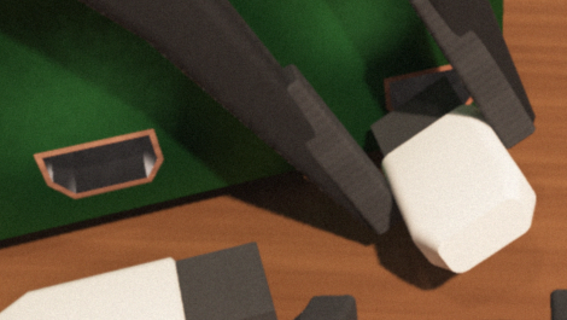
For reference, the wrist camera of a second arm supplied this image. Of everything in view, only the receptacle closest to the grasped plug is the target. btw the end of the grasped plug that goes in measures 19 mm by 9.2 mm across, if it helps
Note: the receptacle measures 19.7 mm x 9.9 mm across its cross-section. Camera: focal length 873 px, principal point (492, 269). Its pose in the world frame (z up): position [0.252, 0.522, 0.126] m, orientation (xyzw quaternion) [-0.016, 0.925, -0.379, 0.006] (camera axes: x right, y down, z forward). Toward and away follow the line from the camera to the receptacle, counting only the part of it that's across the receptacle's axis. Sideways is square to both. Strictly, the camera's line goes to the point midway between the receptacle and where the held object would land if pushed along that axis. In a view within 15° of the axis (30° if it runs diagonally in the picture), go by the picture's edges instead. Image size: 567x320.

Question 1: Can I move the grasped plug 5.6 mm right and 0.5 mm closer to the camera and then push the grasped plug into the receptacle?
No. Swing the grasped plug's rear end 8 deg farther from the camera, pivoting on its tip. Roll it 26 deg clockwise, as seen from its rear end. Then make that move, and push it straight in.
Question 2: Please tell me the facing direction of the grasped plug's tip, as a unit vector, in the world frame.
[0.35, -0.93, -0.13]
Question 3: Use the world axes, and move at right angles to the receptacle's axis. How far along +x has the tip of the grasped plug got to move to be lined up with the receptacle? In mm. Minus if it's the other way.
-4.6
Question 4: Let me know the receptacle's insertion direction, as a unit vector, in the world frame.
[0.40, -0.92, 0.00]
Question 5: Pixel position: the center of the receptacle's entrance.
(434, 92)
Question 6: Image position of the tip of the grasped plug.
(418, 115)
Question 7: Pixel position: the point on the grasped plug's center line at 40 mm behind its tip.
(473, 215)
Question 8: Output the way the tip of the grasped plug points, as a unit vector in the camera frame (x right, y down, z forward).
[-0.31, -0.58, 0.75]
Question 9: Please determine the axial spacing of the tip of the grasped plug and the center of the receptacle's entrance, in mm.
3.2 mm
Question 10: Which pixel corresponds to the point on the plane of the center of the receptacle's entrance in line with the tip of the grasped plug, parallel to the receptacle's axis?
(413, 107)
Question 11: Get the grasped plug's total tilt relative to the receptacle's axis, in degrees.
8 deg
